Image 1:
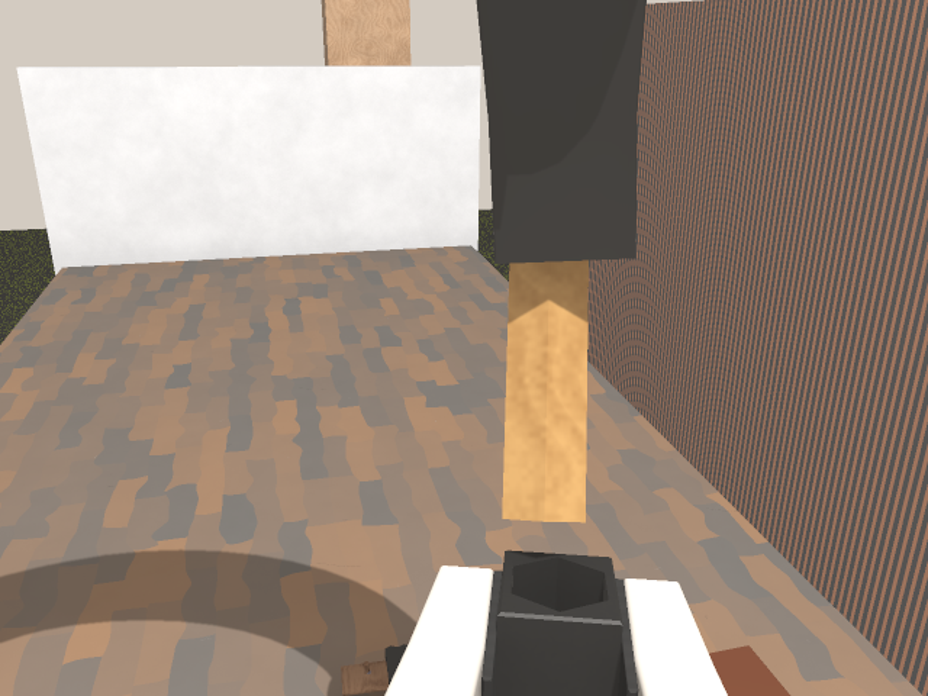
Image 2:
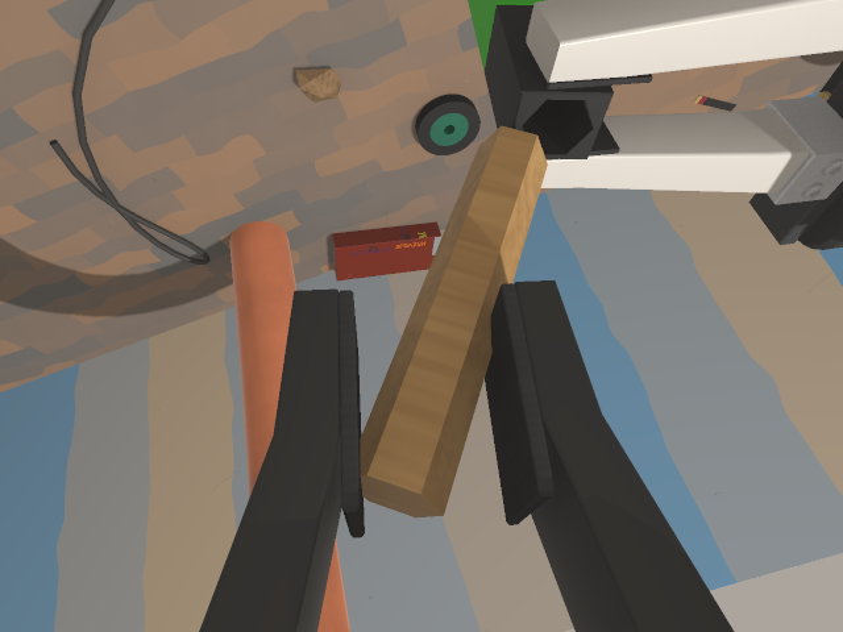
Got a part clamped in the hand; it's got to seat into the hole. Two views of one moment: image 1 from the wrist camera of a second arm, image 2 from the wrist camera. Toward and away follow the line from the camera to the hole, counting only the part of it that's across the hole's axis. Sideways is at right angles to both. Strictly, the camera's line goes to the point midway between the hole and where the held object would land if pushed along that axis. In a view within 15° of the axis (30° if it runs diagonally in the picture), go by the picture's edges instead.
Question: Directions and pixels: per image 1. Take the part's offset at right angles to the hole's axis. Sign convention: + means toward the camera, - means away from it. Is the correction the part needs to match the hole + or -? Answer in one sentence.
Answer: The correction is +.
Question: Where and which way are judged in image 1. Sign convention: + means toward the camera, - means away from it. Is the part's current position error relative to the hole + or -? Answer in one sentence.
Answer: The error is -.
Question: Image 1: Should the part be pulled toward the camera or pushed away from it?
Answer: pulled
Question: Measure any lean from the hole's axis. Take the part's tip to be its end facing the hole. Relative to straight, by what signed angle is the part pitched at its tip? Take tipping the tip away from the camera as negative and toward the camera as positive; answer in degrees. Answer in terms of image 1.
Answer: +22°
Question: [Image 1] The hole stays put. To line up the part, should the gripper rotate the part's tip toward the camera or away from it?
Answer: Rotate the tip 22° away from the camera.
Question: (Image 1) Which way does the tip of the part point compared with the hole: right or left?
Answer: Right
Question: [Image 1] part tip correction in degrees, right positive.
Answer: -2
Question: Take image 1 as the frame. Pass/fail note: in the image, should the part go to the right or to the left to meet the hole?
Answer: To the right
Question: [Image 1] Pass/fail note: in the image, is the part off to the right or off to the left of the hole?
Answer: Off to the left
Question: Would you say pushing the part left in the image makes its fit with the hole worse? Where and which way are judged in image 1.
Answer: Yes
